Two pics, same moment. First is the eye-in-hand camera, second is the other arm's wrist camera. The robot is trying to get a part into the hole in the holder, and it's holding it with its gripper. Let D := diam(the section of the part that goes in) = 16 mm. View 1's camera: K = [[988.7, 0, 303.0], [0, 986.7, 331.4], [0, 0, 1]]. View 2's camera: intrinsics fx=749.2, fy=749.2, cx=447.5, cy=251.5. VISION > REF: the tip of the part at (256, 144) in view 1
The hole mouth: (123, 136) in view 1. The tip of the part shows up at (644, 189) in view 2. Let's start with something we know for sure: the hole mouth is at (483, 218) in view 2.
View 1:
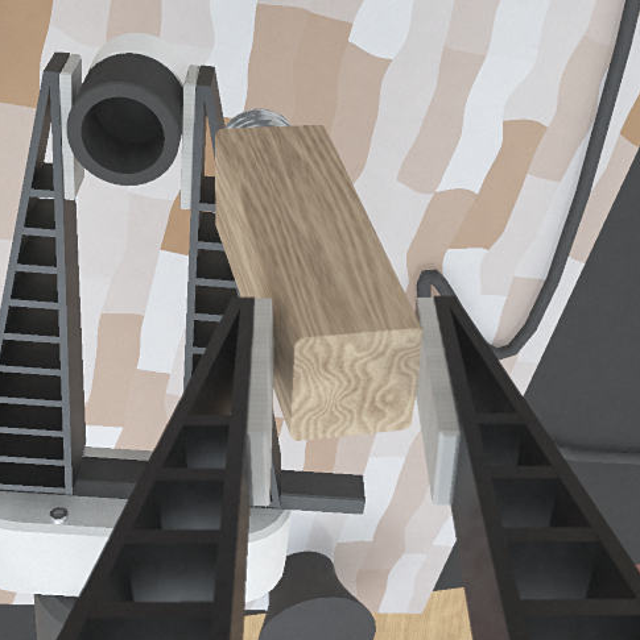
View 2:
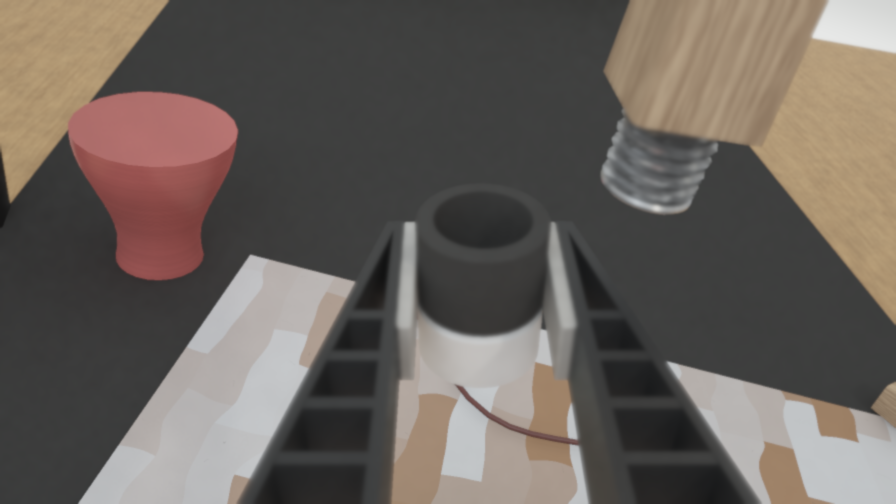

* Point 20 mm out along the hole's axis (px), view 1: (107, 181)
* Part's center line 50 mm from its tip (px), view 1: (310, 274)
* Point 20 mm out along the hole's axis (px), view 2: (487, 109)
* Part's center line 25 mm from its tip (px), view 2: (703, 46)
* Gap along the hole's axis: 0.004 m
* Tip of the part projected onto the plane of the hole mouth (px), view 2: (640, 209)
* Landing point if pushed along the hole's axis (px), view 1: (256, 135)

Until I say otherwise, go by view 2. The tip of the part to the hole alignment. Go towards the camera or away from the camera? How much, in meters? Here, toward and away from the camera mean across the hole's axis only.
Towards, 0.008 m

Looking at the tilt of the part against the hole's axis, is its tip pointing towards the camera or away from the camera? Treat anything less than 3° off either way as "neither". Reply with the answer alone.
Towards

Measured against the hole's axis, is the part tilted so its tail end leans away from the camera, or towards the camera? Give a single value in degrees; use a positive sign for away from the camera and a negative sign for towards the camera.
3.6

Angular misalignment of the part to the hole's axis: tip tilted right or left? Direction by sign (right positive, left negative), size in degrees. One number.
-11.0

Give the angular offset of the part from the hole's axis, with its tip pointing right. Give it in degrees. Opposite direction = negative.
-11.0

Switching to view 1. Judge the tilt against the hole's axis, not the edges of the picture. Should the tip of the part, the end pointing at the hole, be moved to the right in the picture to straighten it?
Yes

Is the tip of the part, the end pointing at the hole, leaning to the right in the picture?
No
